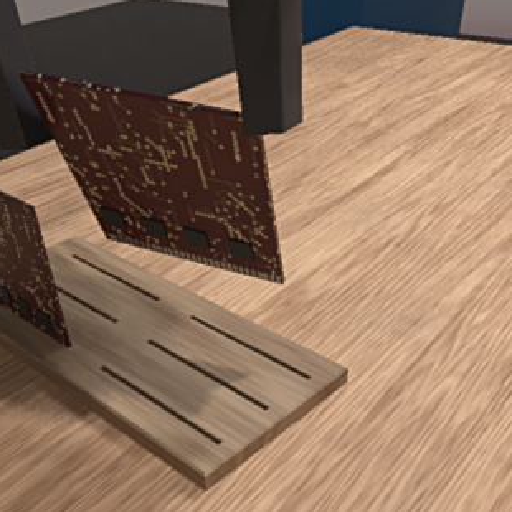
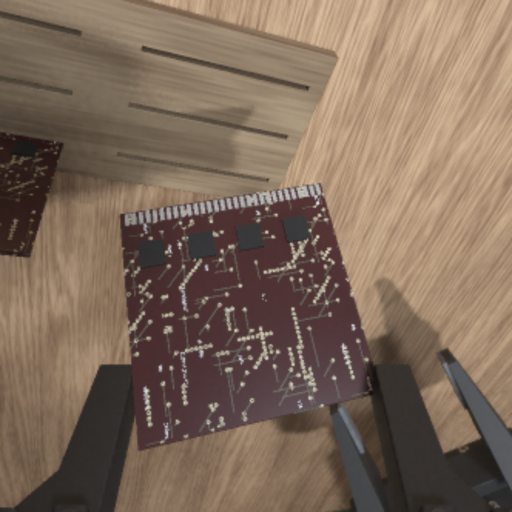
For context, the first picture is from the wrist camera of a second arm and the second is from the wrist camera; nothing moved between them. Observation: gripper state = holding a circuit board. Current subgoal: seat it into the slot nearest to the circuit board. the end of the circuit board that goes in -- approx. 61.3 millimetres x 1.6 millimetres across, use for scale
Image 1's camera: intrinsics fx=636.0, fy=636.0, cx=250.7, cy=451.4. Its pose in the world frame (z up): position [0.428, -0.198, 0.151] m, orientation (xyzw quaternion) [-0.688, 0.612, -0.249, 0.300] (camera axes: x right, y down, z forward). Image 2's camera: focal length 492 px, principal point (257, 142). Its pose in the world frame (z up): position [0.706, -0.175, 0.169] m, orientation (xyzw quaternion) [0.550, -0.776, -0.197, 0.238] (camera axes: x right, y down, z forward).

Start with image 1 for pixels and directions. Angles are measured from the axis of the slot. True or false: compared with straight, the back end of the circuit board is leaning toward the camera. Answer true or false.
true

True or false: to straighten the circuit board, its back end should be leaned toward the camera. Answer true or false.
false

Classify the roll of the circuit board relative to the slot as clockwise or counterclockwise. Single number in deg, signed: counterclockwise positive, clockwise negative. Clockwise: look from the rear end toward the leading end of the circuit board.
19

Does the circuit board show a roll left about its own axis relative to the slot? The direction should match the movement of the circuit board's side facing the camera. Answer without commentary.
No

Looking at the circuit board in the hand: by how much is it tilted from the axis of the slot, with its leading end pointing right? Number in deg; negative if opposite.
9

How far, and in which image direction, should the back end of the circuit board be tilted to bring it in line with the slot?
9° to the right
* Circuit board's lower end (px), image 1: (192, 259)
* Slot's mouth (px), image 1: (203, 372)
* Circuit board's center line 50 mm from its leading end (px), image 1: (145, 129)
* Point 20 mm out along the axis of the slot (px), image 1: (199, 324)
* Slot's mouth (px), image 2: (211, 122)
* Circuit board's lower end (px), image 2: (223, 198)
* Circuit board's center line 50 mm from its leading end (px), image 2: (256, 376)
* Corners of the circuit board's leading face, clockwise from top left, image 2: (123, 213), (317, 183), (316, 185), (123, 215)
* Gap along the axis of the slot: 43.6 mm
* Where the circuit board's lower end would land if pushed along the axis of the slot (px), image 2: (212, 122)
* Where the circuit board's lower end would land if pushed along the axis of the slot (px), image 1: (203, 372)
